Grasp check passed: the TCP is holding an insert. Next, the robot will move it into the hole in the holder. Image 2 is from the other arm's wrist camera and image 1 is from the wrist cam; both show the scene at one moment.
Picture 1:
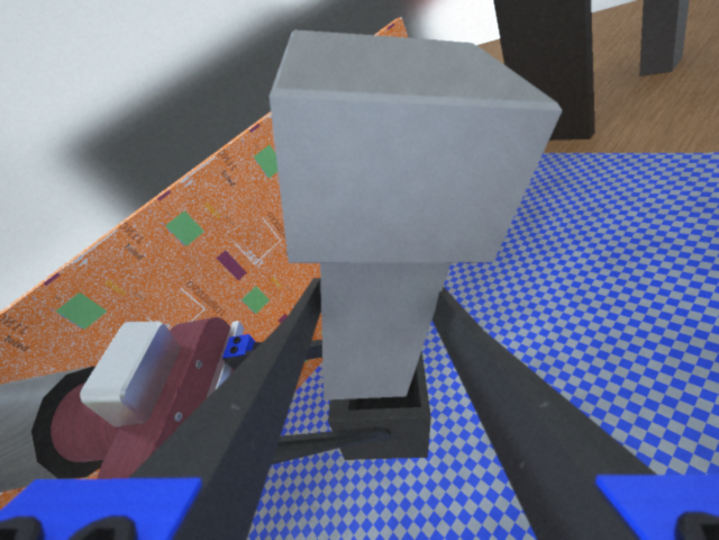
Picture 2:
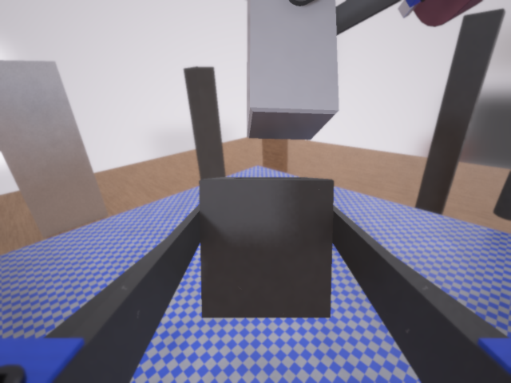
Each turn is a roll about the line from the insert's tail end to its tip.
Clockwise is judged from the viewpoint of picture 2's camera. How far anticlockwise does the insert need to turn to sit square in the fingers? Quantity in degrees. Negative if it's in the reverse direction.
4.4

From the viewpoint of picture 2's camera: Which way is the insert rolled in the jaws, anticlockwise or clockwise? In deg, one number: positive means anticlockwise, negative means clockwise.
-4.4

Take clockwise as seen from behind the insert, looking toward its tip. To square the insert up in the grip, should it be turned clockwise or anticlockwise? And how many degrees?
4.4° clockwise

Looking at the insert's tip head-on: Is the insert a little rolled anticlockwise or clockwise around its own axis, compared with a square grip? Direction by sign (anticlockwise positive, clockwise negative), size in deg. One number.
-4.4
